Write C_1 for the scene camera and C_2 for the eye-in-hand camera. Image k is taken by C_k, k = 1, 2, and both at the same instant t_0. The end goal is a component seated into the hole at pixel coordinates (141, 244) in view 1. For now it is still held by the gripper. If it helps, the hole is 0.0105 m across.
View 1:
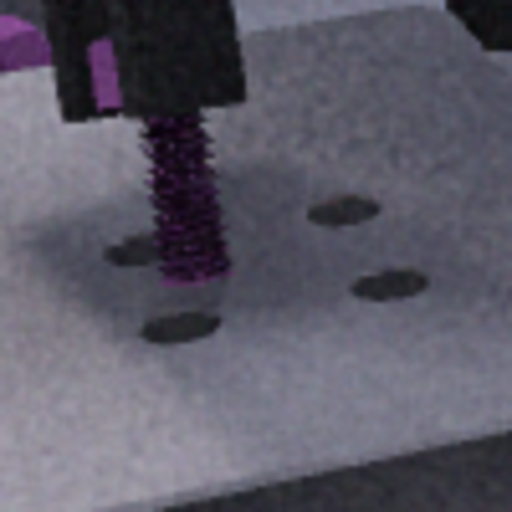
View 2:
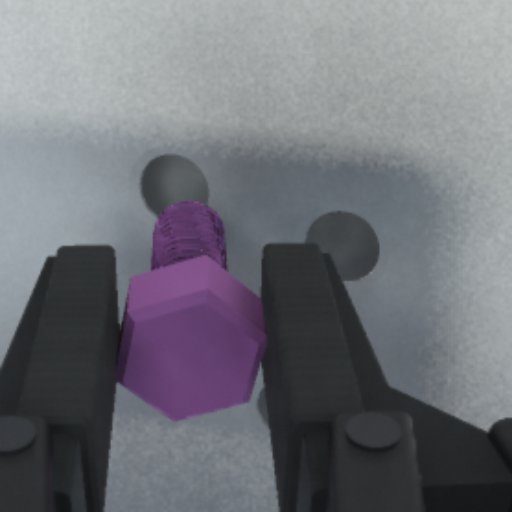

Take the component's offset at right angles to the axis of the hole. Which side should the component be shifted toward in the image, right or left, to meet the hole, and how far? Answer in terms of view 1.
Left, 7 mm
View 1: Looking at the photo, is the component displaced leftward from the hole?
No
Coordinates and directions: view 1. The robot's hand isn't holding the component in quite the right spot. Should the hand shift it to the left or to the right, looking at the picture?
It should shift it to the left.
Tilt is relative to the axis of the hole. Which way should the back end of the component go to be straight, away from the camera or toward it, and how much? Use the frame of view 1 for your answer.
Toward the camera, 20 degrees.
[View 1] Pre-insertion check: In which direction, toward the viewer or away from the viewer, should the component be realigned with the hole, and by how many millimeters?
Away from the viewer, 20 mm
